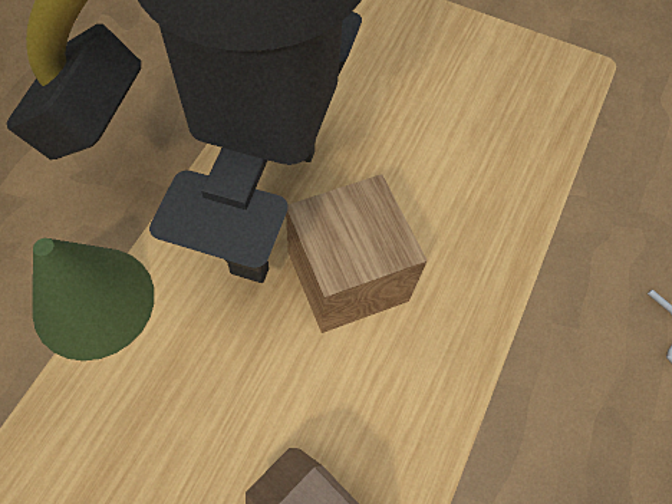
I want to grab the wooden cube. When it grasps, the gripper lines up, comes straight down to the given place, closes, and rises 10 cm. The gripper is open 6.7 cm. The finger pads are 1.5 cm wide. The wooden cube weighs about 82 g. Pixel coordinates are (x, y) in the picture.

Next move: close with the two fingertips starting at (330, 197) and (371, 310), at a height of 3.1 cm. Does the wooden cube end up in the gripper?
Yes
